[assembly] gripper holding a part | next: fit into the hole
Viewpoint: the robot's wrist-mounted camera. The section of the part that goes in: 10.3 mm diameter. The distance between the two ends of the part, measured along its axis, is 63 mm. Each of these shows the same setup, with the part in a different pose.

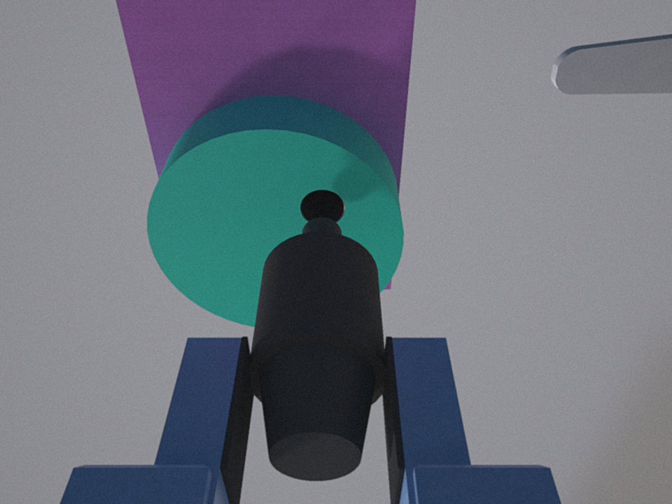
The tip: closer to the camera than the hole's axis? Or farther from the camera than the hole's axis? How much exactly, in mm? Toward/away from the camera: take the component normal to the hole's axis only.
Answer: 0.0 mm
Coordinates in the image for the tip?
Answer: (321, 232)
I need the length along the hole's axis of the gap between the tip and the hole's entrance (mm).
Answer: 10.7

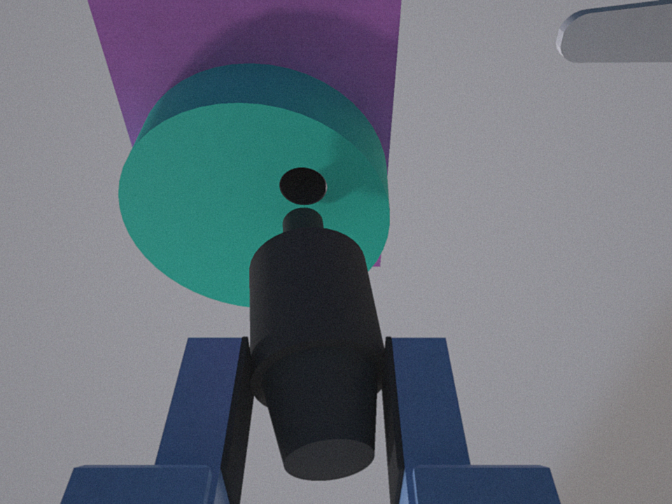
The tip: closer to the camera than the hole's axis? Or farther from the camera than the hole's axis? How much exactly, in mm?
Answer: 5.4 mm farther
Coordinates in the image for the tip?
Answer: (302, 222)
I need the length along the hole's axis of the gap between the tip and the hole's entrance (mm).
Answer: 7.5

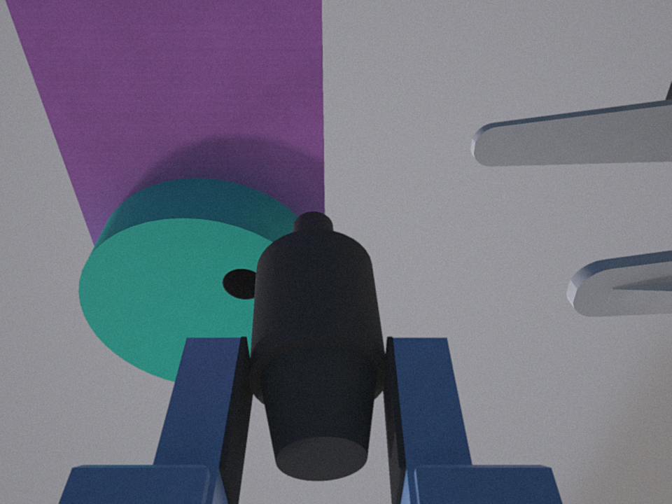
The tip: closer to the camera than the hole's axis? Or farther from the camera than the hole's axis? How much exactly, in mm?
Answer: 27.0 mm closer
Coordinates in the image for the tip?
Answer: (313, 226)
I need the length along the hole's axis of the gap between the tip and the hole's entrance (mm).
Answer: 3.7

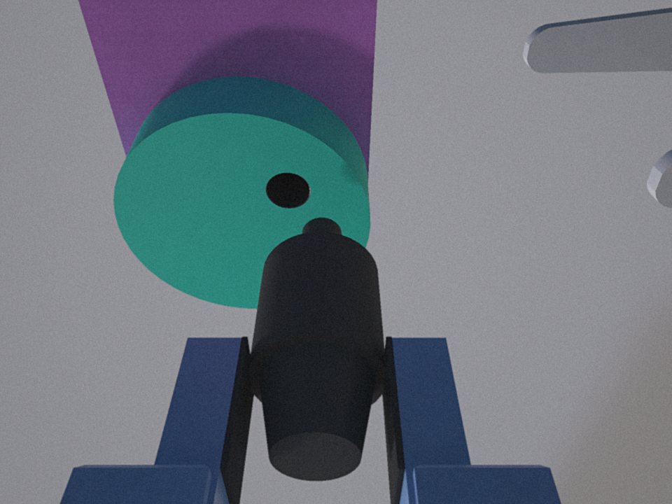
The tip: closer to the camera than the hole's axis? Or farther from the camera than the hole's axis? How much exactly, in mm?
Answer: 1.8 mm farther
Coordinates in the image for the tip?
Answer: (321, 232)
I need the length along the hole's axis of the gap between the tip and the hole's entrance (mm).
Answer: 14.2

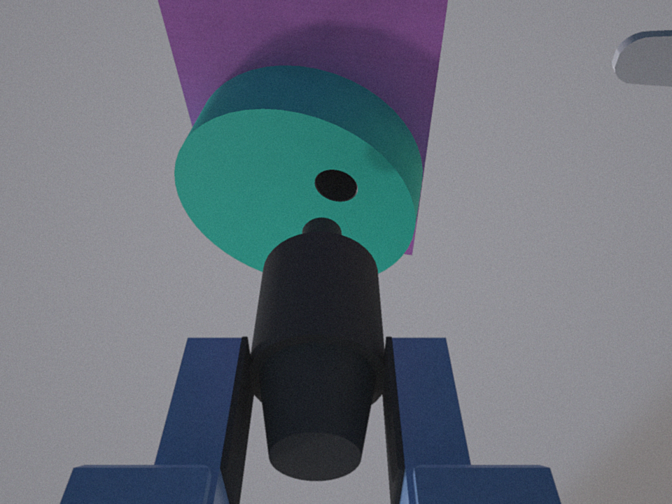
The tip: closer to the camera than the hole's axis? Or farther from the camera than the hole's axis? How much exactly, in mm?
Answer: 0.1 mm closer
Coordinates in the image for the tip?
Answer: (321, 232)
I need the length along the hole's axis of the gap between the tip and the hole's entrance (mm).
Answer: 17.4

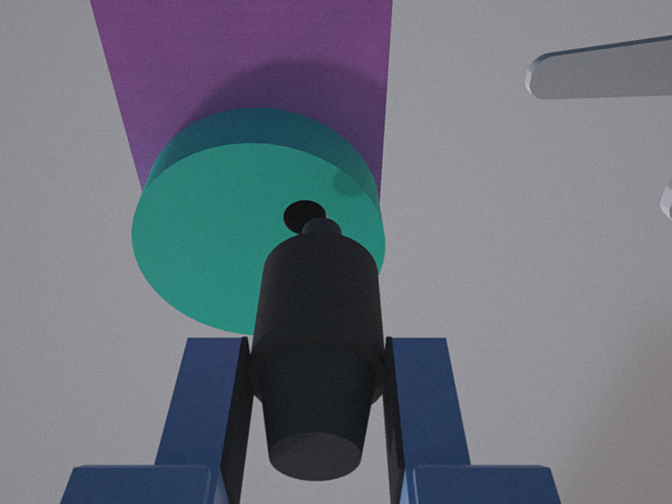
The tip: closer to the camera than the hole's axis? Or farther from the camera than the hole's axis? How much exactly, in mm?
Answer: 3.9 mm closer
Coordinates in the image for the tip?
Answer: (321, 232)
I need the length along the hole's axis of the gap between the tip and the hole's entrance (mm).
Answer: 11.4

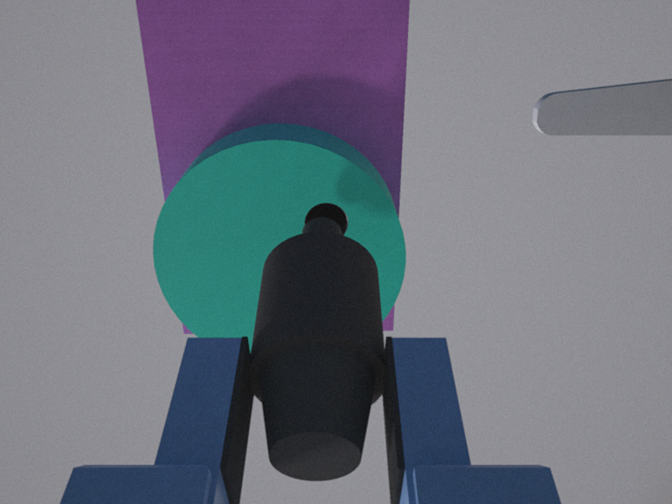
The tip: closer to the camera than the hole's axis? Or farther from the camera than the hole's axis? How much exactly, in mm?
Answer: 2.8 mm closer
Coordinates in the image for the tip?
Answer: (321, 232)
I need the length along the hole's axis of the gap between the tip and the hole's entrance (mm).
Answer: 12.7

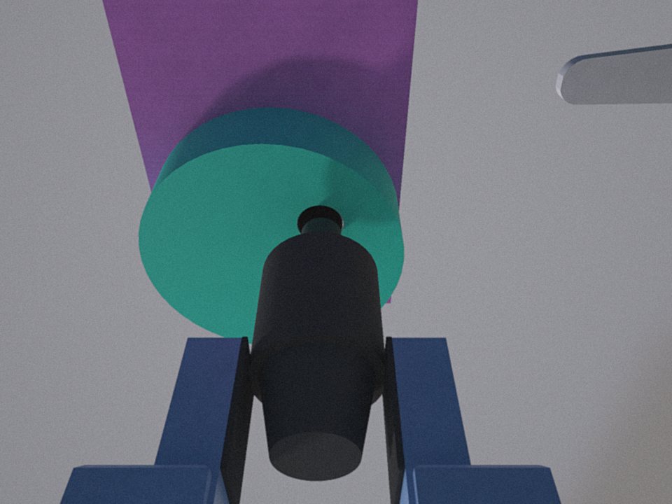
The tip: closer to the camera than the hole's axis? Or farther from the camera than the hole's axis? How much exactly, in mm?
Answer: 0.0 mm
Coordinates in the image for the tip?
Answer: (321, 232)
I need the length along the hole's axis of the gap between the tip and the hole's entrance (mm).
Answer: 3.7
